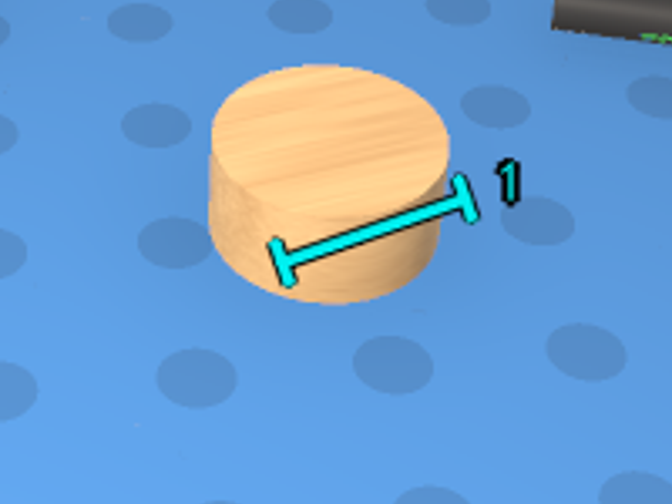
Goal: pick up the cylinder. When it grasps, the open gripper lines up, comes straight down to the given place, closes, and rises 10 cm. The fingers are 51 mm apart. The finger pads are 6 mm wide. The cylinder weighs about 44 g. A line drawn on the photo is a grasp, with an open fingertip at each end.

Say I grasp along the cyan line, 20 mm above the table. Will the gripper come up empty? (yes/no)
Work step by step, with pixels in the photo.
Open fingertips: (282, 262) and (465, 199)
Way in: clear.
The fingers overlap it by 8 mm from their tips.
They meet a corner or a slope.
That's too steep for friction to hold.
Answer: yes
